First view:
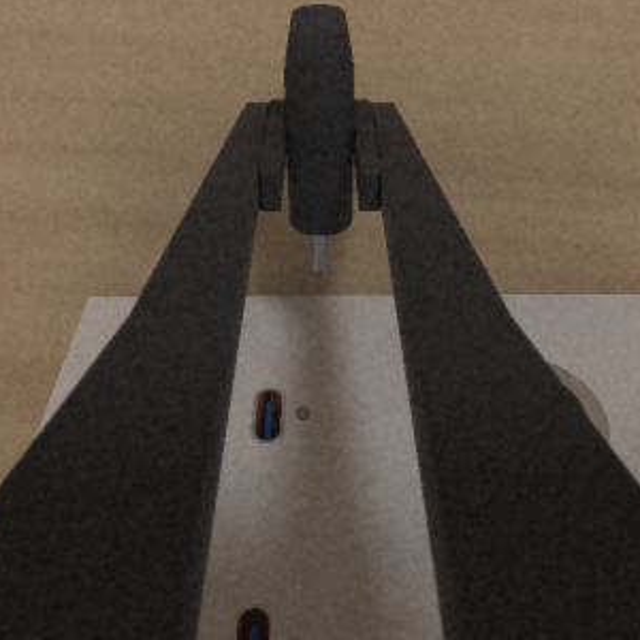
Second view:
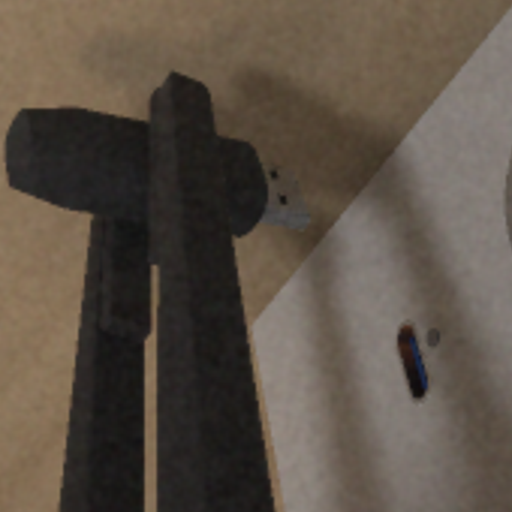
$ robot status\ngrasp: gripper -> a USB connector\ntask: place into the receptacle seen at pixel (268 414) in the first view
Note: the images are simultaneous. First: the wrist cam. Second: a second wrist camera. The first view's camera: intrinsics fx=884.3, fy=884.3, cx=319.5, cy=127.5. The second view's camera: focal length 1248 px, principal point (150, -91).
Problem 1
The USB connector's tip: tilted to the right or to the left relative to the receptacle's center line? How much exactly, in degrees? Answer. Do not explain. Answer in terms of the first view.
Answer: 1 degree right

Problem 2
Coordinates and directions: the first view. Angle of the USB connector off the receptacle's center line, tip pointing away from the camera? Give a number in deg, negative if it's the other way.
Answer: 7

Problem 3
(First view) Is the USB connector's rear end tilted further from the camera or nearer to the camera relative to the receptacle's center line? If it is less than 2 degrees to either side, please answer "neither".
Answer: nearer

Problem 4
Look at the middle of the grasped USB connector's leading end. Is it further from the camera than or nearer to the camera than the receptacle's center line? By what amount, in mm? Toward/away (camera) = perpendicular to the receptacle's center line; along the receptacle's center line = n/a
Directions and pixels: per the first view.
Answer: 12.5 mm further

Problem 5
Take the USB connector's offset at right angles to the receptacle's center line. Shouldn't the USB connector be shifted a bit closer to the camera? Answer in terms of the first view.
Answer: Yes

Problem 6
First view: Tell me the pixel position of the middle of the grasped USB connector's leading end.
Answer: (321, 252)

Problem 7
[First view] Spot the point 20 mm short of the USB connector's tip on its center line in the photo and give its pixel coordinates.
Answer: (319, 128)

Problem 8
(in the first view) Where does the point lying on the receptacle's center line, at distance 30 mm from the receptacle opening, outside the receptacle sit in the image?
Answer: (260, 218)

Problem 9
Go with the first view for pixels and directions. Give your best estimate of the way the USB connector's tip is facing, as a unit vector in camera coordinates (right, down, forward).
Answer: [0.01, 0.84, 0.54]

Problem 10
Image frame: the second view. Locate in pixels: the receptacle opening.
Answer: (412, 361)

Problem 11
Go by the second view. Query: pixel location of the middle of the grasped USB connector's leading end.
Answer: (297, 198)

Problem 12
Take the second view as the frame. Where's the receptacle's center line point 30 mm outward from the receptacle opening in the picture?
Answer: (177, 302)

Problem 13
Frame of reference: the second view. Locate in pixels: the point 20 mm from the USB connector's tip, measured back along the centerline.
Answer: (143, 170)

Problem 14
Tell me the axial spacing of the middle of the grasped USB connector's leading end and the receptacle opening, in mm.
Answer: 16.6

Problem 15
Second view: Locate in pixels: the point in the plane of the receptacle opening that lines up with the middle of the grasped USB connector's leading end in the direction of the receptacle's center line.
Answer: (416, 233)

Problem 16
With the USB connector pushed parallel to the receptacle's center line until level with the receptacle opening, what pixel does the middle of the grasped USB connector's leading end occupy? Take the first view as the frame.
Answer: (322, 349)
